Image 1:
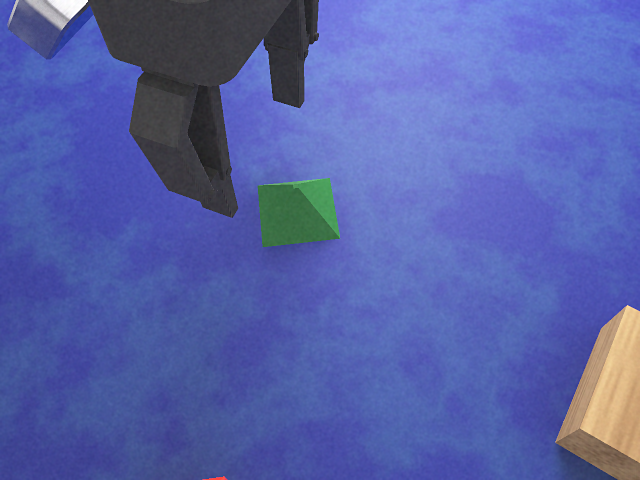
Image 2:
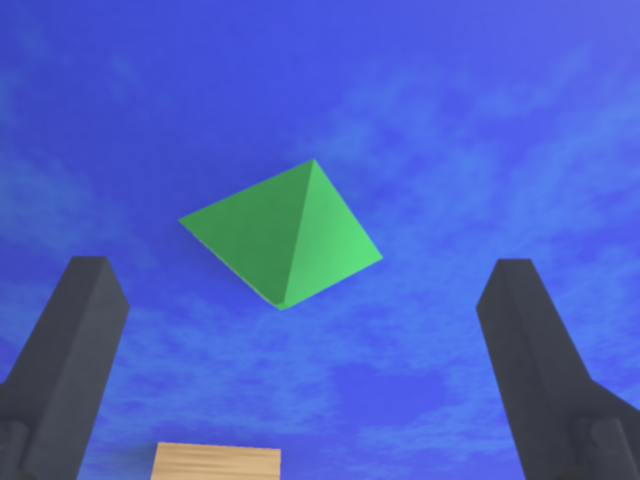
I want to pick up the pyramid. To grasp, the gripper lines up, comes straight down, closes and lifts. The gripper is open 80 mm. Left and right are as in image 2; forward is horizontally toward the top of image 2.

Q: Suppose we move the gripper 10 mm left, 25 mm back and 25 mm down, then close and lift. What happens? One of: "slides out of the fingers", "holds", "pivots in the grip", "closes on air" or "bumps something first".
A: slides out of the fingers

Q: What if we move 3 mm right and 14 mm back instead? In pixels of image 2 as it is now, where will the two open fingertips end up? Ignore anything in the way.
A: [148, 319] and [481, 320]

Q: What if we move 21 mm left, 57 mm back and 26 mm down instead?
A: [128, 326] and [363, 327]
